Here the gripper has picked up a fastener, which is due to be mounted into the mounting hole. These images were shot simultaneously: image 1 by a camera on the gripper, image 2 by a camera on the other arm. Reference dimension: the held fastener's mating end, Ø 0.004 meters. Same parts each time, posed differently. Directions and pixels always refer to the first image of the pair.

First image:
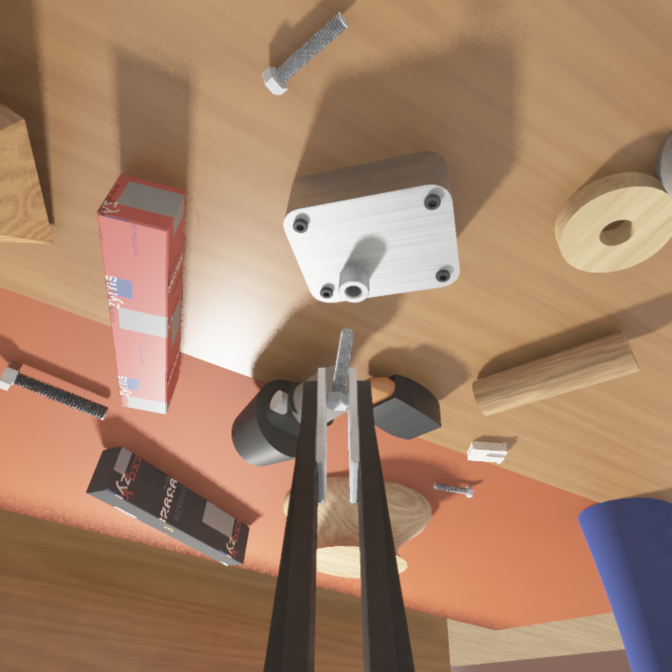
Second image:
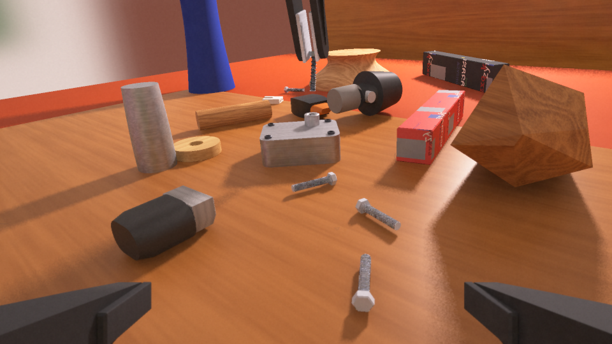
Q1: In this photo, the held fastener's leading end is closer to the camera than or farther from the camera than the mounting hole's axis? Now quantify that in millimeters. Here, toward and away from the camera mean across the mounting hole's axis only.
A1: 2.5 mm farther
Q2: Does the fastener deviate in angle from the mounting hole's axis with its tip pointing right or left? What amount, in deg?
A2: 4° right
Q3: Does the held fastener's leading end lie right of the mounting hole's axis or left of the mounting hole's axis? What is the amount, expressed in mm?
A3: 1.0 mm left
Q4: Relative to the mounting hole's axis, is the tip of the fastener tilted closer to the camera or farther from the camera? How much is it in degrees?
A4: 6° closer
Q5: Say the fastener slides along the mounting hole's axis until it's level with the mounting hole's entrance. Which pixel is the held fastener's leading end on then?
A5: (350, 297)
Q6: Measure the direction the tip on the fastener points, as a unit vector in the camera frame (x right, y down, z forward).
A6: [0.14, -0.82, 0.56]
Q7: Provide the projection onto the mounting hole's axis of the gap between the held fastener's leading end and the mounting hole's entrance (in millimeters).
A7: 14.9

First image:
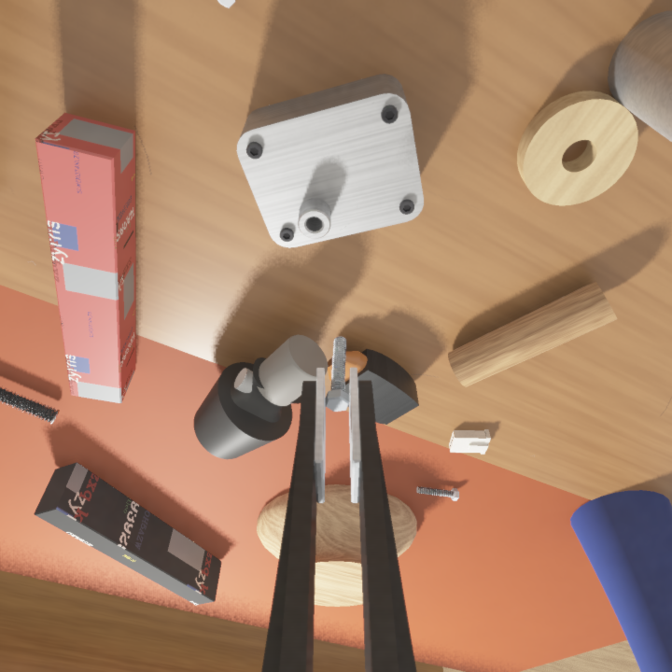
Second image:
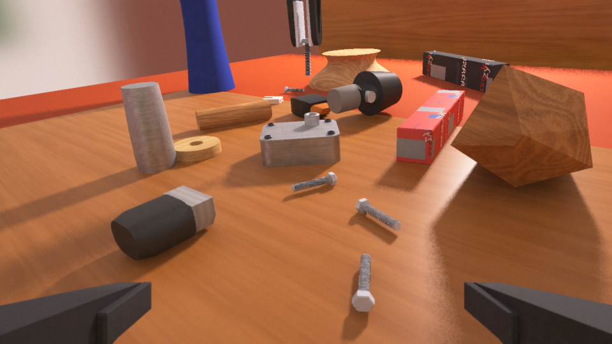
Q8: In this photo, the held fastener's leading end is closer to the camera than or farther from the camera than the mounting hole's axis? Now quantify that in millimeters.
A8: 28.4 mm farther
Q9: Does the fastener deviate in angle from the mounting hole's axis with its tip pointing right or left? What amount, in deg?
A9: 2° right
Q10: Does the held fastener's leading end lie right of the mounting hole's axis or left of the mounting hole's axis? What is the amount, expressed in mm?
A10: 9.0 mm right
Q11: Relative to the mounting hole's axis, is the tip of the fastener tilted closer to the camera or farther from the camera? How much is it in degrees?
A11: 2° closer
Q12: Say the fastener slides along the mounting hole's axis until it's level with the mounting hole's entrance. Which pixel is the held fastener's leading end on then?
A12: (340, 298)
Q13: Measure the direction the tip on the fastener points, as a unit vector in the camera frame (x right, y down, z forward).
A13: [0.04, -0.70, 0.71]
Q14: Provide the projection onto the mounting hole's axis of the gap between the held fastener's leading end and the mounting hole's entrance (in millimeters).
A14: 20.9

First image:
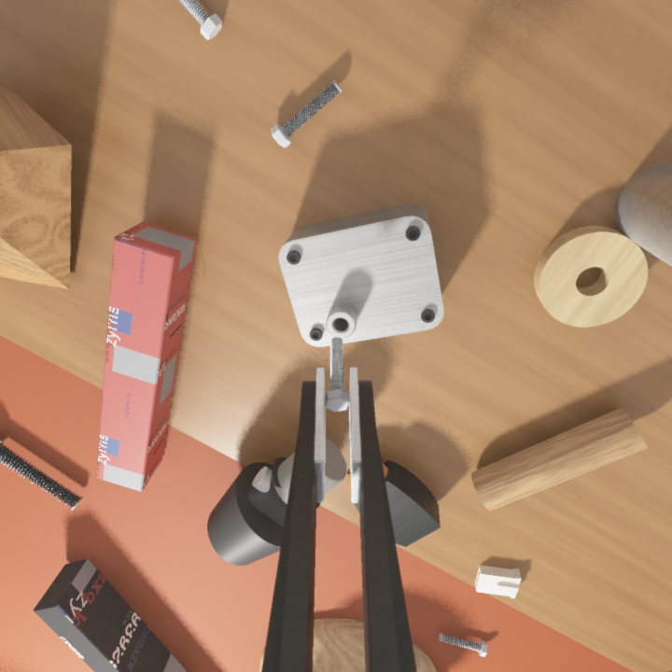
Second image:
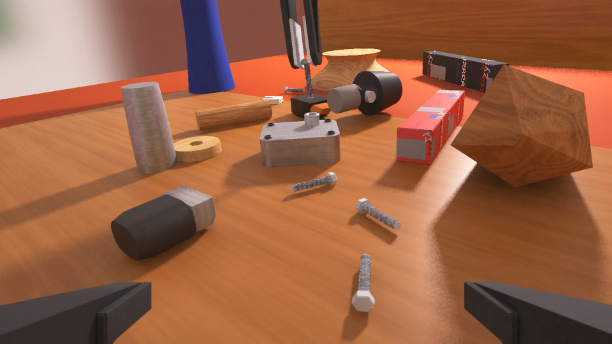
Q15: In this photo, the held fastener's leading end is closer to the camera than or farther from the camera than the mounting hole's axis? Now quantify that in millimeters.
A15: 0.2 mm farther
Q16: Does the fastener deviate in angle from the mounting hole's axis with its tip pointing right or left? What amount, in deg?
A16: 11° left
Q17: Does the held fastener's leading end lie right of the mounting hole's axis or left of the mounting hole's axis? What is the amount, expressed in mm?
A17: 0.1 mm right
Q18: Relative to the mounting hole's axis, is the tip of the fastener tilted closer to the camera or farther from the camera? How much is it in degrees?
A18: 15° closer
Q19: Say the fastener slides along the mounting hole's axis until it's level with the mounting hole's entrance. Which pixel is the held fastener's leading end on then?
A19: (340, 325)
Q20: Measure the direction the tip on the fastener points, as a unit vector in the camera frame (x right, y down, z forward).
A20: [0.00, -0.69, 0.72]
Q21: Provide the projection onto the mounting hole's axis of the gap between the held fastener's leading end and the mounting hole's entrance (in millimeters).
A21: 10.8
